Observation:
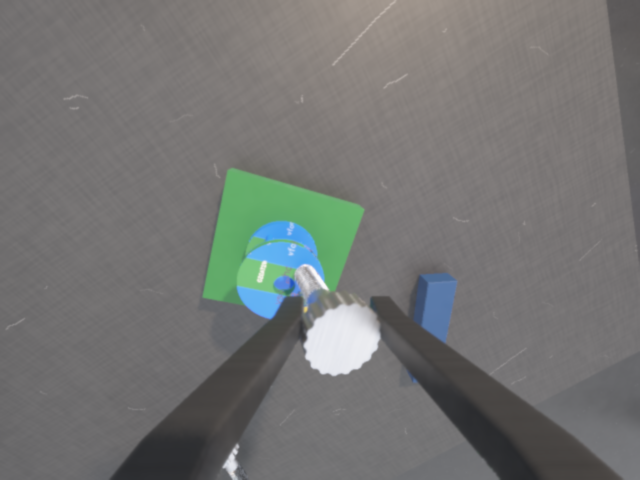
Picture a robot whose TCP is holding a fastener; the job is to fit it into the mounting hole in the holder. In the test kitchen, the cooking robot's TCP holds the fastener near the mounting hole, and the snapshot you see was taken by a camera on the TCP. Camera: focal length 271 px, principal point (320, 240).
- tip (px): (304, 274)
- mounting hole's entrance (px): (284, 286)
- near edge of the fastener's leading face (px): (304, 264)
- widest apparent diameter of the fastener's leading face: 21 px
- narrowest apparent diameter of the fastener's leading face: 18 px
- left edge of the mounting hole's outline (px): (273, 287)
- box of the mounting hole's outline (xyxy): [273, 276, 295, 295]
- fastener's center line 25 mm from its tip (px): (317, 294)
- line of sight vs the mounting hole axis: 29°
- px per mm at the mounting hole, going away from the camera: 1.6
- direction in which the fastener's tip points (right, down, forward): [-0.28, -0.27, 0.92]
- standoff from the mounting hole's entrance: 1.1 mm
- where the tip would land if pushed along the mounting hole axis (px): (304, 273)
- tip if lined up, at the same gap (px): (284, 287)
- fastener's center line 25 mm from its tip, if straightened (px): (308, 298)
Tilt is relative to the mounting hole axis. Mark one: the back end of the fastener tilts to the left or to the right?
right
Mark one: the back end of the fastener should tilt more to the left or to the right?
left
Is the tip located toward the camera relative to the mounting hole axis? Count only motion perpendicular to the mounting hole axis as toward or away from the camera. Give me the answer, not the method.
yes
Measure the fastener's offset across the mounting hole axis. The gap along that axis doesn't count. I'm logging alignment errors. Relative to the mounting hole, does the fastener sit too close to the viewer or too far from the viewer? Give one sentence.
It sits too close to the viewer.
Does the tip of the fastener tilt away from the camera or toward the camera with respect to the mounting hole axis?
away
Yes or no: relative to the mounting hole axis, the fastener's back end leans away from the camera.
no
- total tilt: 10°
